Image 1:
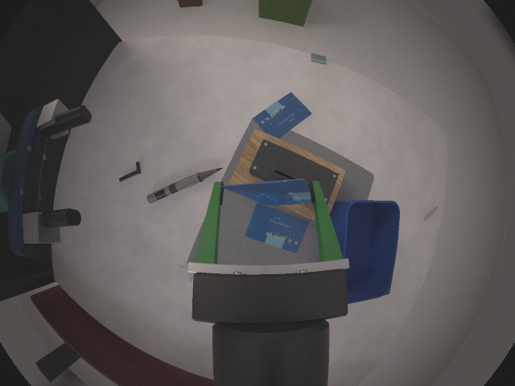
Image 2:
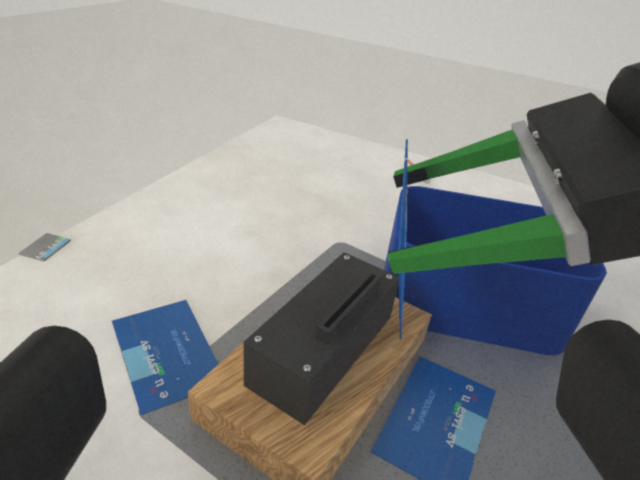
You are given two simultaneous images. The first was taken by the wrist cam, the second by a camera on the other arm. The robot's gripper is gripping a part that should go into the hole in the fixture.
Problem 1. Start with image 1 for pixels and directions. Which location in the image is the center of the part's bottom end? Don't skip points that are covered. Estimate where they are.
(292, 204)
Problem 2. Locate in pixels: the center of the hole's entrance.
(297, 180)
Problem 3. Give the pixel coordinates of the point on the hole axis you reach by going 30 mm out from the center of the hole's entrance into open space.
(303, 177)
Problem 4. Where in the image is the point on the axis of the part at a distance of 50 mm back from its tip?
(277, 194)
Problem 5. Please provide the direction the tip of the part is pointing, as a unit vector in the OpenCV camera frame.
[0.41, 0.20, 0.89]
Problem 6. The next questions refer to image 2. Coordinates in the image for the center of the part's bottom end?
(403, 291)
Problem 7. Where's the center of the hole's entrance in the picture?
(351, 299)
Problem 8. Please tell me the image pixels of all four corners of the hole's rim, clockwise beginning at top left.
(372, 274), (376, 276), (328, 328), (322, 325)
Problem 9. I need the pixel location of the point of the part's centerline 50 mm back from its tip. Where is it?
(403, 240)
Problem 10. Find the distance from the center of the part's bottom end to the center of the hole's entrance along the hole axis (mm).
20.1 mm
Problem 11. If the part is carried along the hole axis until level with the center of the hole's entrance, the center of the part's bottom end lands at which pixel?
(396, 318)
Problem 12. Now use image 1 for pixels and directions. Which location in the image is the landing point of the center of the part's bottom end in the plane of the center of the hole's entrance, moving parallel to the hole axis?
(289, 203)
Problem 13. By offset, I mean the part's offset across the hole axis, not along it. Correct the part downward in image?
No
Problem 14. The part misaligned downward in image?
Yes
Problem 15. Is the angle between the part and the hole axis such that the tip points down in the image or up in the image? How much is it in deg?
down, 9°
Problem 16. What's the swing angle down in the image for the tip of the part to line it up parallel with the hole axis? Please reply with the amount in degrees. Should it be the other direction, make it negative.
-9
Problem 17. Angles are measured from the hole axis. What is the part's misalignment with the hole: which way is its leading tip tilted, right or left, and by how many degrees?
Right, 24 degrees
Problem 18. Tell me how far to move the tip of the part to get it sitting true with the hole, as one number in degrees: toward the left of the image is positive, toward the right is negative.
24°
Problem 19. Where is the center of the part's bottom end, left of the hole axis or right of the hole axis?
left
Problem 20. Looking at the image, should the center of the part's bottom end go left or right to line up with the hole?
right
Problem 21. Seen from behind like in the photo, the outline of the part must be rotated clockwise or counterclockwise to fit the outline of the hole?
clockwise
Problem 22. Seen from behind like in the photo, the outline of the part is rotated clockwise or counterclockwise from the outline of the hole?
counterclockwise
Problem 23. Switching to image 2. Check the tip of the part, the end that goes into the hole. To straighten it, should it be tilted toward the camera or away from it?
Toward the camera
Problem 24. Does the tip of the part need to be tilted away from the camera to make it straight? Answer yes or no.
no
